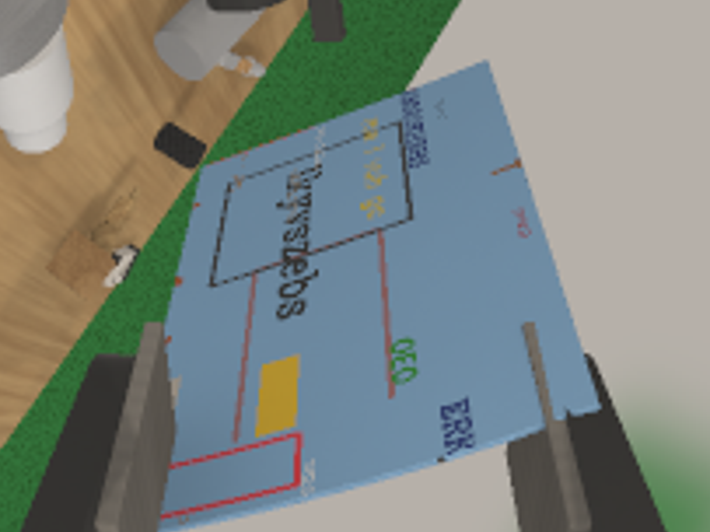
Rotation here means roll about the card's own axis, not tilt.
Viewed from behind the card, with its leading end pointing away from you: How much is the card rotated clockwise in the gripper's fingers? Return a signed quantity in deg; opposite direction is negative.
-23
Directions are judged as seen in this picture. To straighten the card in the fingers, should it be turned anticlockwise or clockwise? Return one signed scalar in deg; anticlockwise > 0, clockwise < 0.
-23
